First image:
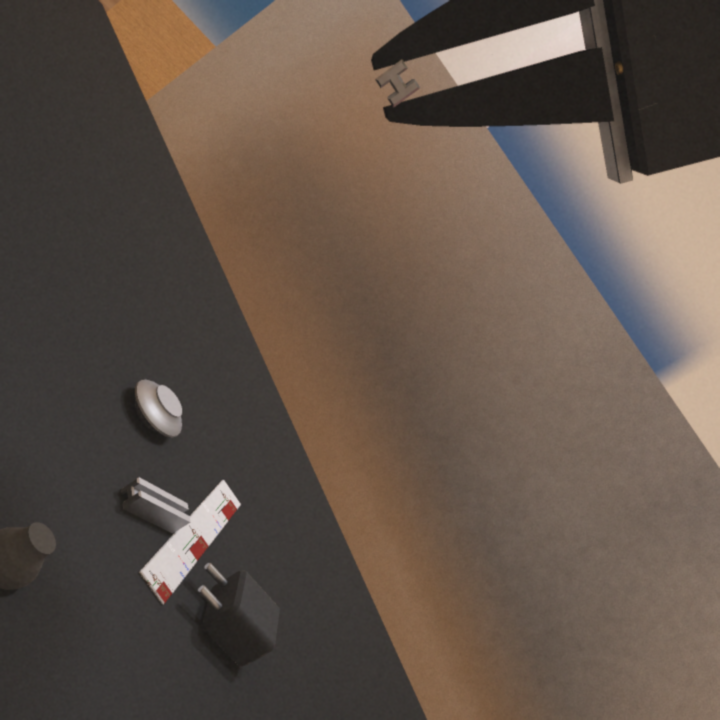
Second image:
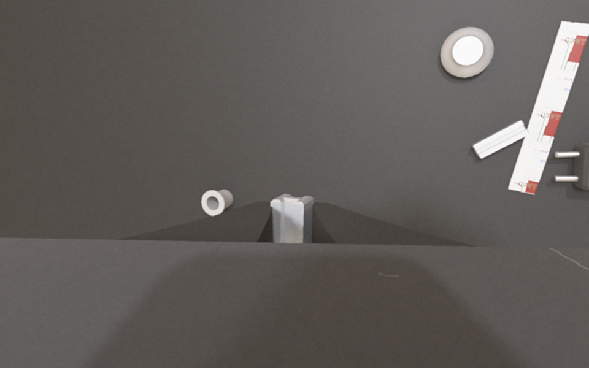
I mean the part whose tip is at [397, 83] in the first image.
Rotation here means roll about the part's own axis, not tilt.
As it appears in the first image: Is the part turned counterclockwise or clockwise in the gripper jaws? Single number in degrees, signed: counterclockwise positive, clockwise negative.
+20
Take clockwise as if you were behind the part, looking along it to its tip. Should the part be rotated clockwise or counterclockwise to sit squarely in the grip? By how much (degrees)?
counterclockwise, 20°
